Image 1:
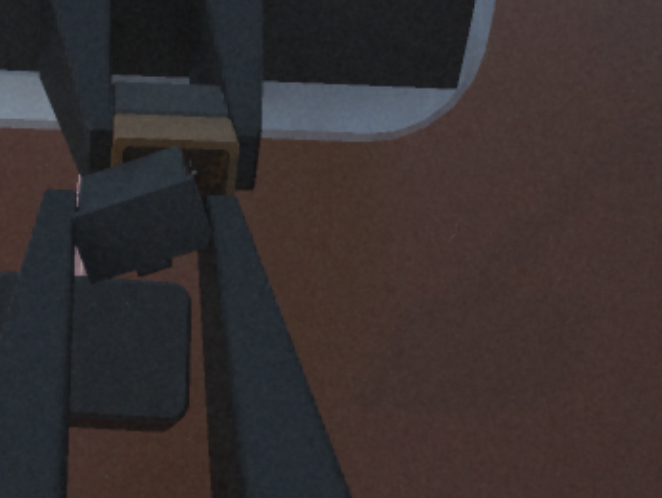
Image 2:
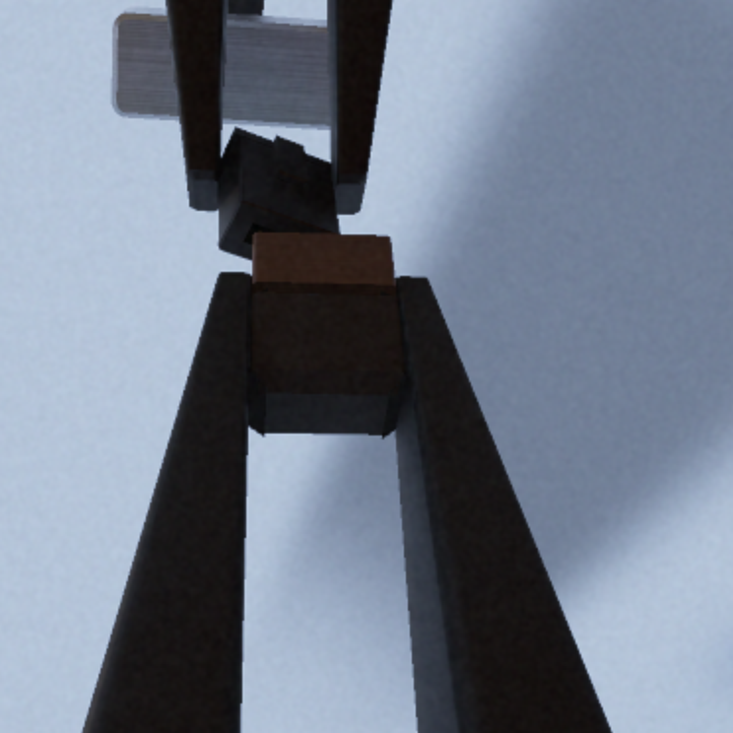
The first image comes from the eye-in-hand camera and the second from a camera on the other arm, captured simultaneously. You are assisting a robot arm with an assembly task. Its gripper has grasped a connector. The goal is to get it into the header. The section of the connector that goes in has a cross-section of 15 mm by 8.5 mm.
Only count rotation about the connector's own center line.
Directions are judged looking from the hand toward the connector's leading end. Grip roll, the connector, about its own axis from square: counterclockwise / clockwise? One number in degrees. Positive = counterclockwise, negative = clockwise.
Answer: 22

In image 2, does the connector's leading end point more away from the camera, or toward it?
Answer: Toward

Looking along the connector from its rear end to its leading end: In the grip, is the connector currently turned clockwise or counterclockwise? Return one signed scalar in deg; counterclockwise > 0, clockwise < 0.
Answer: 22
